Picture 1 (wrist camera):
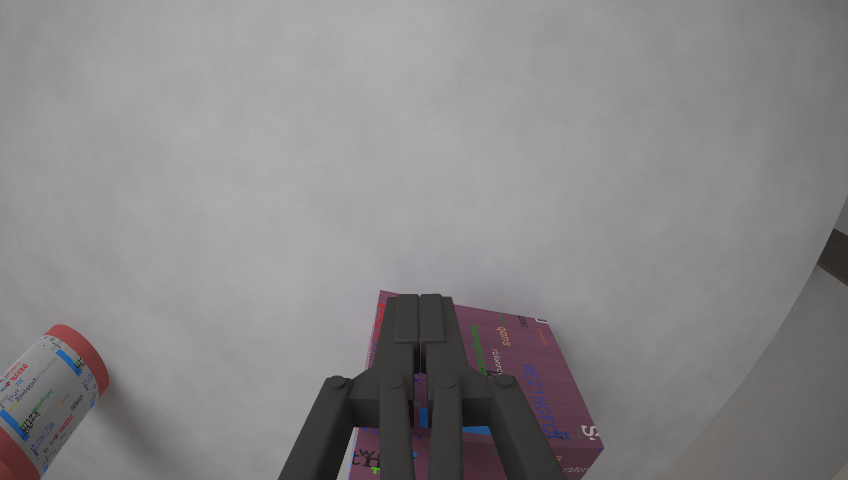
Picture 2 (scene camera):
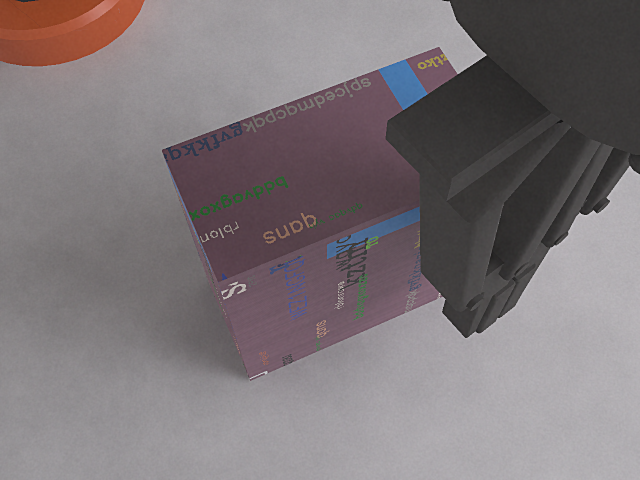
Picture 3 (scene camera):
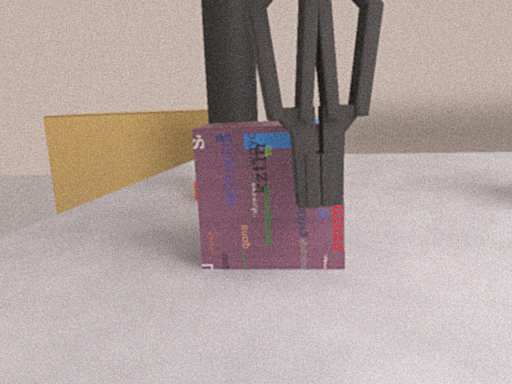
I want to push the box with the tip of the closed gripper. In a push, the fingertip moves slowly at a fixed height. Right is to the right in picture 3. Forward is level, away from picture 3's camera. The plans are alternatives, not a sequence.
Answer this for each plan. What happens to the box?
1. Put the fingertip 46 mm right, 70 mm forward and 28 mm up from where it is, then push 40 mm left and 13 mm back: It slides along with almost no turn.
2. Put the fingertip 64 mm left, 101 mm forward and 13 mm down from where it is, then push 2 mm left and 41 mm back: It slides, and turns counterclockwise by about 20° (seen from above).
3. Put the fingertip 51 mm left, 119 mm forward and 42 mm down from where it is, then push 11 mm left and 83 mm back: It slides, and turns counterclockwise by about 45° (seen from above).
